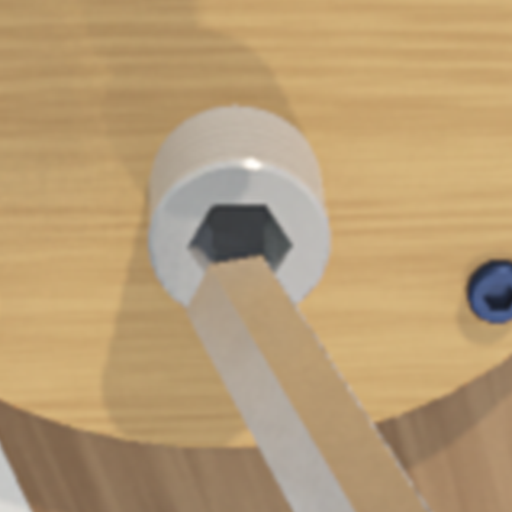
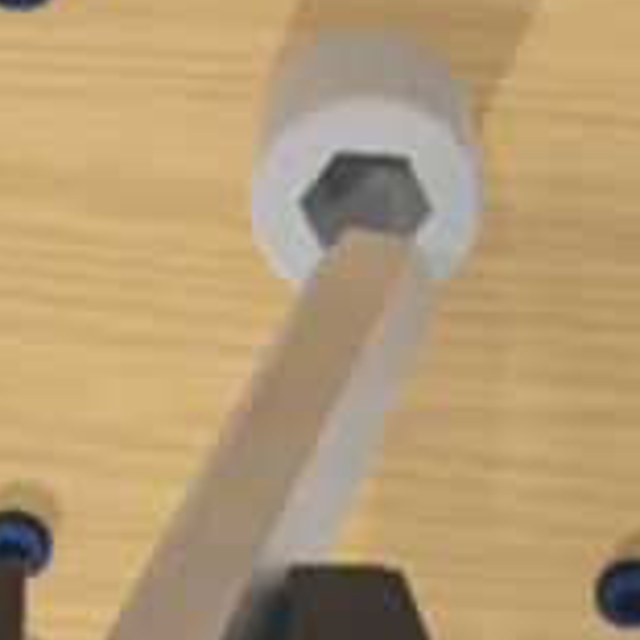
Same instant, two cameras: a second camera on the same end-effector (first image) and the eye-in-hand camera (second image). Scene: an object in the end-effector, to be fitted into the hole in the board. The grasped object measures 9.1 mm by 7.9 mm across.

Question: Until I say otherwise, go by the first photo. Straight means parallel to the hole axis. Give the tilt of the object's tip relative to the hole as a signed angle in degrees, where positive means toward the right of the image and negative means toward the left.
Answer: -15°

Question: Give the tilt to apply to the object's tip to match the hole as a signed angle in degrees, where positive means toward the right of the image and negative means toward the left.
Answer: +15°

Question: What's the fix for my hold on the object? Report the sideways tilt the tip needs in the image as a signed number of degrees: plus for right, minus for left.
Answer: 15°

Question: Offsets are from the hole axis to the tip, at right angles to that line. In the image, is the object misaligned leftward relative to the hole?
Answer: Yes

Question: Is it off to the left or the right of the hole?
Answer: left
